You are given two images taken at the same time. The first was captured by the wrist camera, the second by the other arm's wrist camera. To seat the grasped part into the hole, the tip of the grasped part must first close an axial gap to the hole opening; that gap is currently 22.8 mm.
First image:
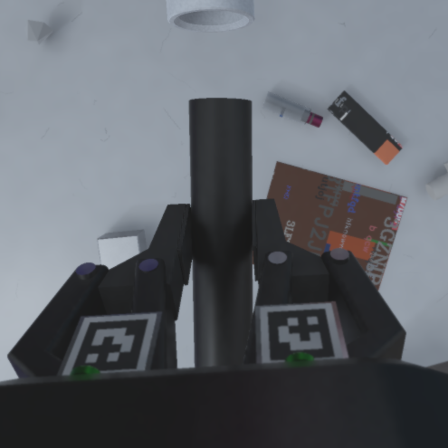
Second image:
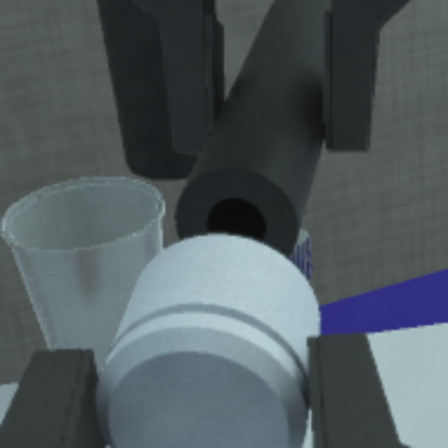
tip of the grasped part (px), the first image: (220, 101)
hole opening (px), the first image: (211, 21)
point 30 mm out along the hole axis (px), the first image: (217, 126)
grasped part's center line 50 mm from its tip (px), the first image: (222, 267)
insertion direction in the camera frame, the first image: [-0.04, -0.99, -0.13]
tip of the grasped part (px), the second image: (236, 225)
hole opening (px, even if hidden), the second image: (226, 317)
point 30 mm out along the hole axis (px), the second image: (252, 214)
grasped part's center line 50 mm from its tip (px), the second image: (283, 98)
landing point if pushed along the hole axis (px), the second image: (214, 305)
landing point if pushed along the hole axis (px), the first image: (215, 19)
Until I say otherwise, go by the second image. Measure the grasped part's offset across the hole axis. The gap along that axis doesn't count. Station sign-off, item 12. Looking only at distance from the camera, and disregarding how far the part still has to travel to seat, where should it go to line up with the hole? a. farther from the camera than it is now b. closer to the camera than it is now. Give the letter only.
a
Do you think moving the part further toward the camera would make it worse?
Yes
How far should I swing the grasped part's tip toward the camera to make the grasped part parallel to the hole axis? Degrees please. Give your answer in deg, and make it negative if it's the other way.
1
